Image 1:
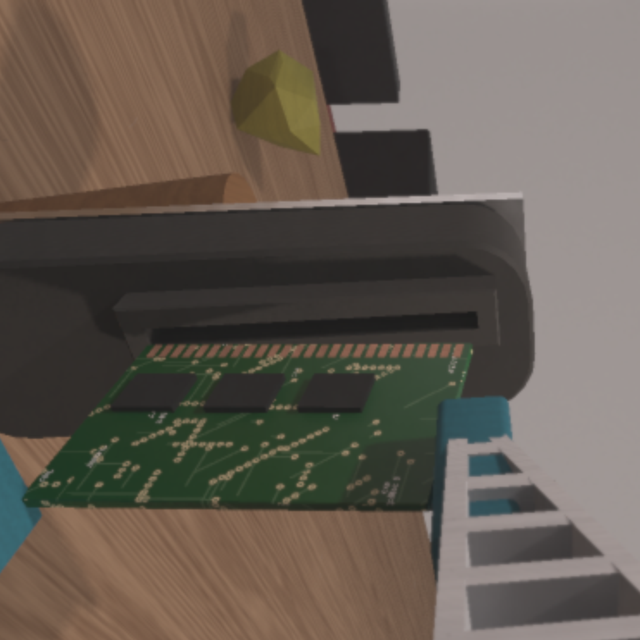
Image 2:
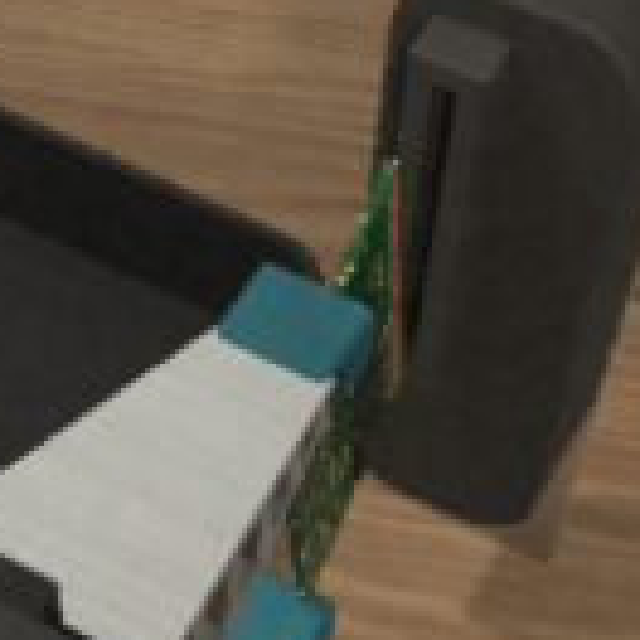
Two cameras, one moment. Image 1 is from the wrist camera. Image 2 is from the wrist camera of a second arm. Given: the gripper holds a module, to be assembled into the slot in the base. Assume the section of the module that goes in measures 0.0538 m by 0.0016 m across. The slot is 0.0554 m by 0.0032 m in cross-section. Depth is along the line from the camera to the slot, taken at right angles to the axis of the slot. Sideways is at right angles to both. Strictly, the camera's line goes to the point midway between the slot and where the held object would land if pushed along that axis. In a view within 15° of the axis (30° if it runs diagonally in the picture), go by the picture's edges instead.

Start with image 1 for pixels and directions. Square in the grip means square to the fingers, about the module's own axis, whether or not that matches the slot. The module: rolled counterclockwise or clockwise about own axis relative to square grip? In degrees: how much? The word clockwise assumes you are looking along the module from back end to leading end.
Counterclockwise, 3°
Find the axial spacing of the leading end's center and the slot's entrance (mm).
7.6 mm
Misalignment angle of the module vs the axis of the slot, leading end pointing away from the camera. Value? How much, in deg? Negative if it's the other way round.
-11
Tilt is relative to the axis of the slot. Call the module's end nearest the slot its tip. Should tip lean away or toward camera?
away
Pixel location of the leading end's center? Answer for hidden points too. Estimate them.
(309,347)
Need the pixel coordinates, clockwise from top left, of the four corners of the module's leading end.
(152,343), (467,342), (468,351), (156,352)
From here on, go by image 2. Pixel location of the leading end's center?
(394,278)
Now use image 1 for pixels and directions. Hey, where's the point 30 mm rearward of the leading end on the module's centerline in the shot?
(241,469)
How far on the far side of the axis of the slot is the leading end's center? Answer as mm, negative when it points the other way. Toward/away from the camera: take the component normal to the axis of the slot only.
-0.2
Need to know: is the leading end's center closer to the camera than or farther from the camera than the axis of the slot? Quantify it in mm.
Closer, 0.2 mm
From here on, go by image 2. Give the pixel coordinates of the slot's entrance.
(420,239)
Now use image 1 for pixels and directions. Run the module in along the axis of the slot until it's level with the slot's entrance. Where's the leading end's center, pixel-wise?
(316,328)
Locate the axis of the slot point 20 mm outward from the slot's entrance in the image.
(294,384)
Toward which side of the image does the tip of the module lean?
Right
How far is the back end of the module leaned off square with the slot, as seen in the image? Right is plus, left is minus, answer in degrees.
-5°
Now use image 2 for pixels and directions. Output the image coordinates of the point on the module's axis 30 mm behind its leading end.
(311,474)
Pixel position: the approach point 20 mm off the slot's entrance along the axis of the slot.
(351,345)
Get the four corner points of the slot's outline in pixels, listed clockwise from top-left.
(432,83), (457,92), (410,371), (390,362)
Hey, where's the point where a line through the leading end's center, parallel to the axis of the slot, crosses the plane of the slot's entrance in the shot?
(420,238)
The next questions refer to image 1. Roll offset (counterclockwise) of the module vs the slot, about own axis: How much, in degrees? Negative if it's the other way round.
2
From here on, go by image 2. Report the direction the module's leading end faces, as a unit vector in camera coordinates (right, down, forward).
[0.38, -0.88, 0.29]
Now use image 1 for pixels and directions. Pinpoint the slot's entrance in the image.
(315,328)
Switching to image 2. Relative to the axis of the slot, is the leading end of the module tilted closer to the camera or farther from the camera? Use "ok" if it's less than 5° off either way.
Closer
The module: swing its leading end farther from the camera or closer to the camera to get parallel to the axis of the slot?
Farther
